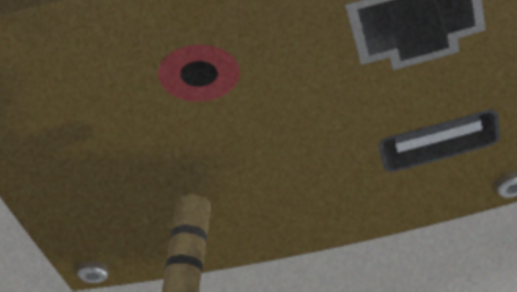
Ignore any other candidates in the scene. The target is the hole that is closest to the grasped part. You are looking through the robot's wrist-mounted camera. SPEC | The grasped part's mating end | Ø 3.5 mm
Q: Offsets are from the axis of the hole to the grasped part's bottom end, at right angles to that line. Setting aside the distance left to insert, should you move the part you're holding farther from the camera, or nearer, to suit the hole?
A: Nearer

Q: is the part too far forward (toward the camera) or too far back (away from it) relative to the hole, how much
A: too far back, 3.2 mm

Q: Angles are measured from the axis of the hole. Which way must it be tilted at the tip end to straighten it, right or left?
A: left

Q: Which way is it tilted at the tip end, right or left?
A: right

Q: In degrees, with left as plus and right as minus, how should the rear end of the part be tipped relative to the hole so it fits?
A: -7°
